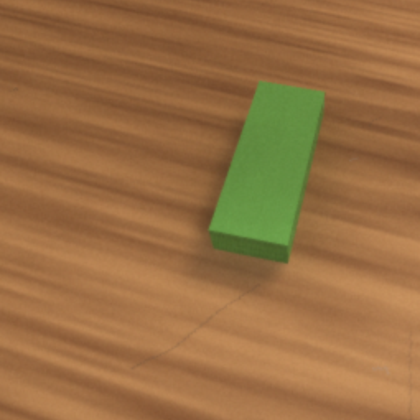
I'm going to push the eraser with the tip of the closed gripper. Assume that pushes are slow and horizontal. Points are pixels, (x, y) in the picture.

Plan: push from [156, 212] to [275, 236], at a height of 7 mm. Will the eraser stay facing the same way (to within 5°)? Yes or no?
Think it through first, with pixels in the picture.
In the picture, it goes mostly right.
The center of mass is at [272, 165].
The push's line passes below the center of mass.
Pushing right, below the center of mass, turns it counterclockwise.
Answer: No
